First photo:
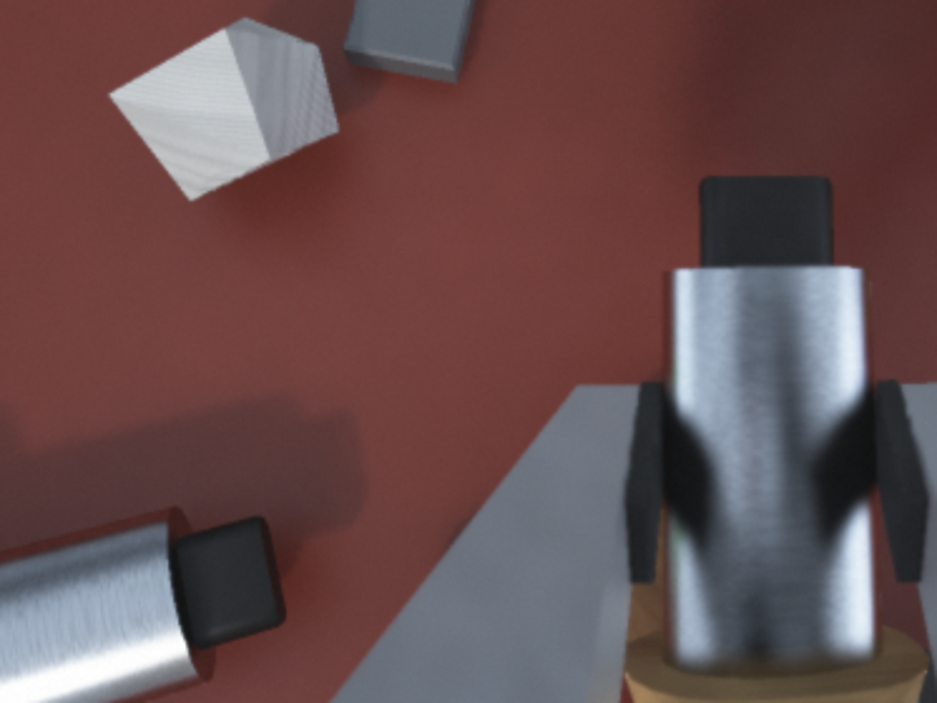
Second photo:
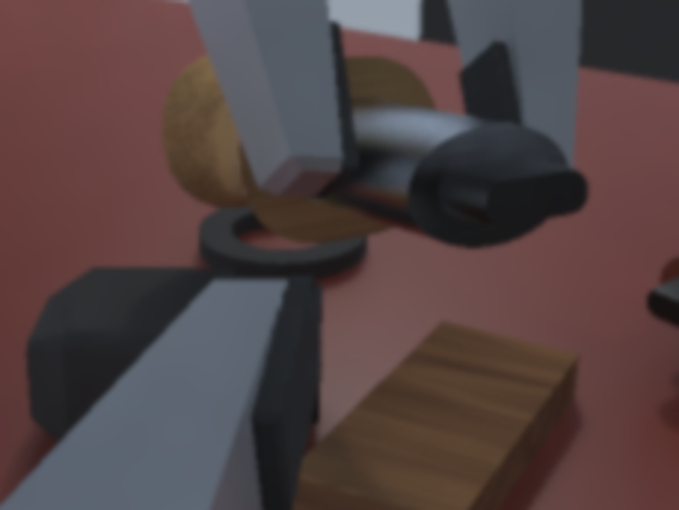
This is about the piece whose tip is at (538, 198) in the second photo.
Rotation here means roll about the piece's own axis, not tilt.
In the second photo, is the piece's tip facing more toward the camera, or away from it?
Toward
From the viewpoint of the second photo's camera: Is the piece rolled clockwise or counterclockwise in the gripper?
Counterclockwise
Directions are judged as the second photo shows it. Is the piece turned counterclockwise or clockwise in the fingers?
Counterclockwise
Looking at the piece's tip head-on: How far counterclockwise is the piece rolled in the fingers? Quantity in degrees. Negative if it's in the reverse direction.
10.2
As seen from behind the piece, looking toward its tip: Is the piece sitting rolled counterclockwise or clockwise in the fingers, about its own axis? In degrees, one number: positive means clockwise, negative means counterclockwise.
10.2
